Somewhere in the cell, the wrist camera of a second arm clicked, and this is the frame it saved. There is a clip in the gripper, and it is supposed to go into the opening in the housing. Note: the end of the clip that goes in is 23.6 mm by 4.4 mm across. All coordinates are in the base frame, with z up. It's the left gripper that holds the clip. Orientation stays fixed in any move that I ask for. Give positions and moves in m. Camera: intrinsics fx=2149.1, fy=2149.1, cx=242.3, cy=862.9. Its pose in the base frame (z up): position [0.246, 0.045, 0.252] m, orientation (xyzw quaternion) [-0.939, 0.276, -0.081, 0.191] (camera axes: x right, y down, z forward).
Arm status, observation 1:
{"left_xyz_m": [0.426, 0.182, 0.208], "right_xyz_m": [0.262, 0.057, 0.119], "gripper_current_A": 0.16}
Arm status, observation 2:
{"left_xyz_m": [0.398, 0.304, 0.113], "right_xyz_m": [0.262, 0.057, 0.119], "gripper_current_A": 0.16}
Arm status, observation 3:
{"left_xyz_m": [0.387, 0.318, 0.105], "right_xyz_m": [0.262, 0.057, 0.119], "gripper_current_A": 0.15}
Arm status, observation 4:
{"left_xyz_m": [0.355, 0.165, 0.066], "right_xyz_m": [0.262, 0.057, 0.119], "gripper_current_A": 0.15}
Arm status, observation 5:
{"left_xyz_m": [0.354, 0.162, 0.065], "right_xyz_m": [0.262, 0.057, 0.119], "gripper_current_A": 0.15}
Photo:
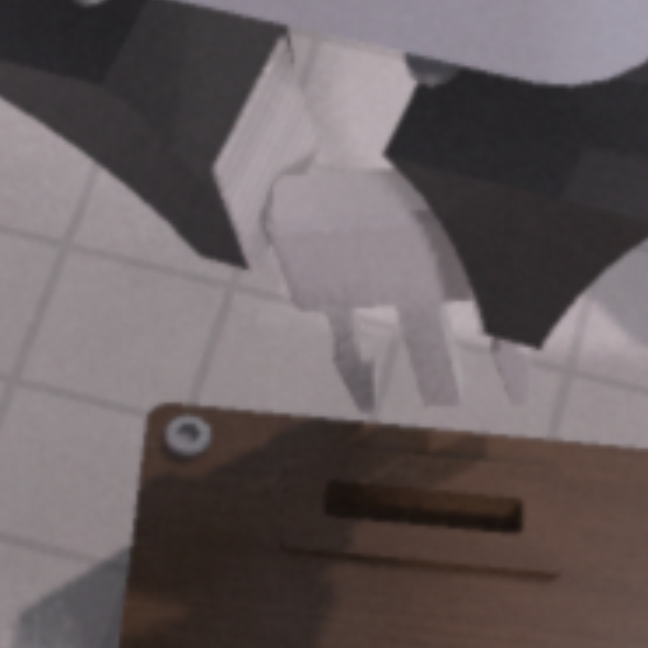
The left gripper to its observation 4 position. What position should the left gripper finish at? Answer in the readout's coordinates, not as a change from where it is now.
[0.355, 0.165, 0.066]
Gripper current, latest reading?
0.15 A
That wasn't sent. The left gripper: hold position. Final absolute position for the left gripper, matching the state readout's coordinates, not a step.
[0.354, 0.162, 0.065]
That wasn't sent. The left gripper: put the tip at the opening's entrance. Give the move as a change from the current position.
[-0.010, -0.011, -0.004]
